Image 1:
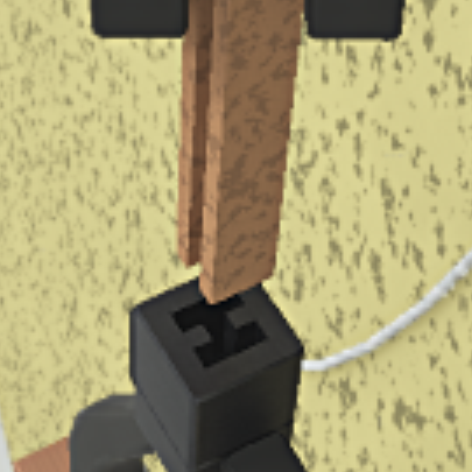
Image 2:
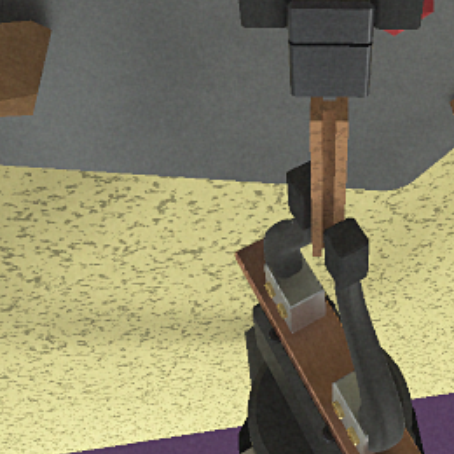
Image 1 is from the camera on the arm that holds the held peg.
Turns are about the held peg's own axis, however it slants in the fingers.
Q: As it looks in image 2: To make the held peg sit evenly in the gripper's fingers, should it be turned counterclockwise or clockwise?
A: counterclockwise

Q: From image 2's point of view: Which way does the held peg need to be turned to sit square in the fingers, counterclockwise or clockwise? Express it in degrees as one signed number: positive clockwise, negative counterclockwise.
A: -31

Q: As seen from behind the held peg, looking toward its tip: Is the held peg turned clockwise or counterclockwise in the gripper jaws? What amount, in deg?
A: 31 degrees counterclockwise
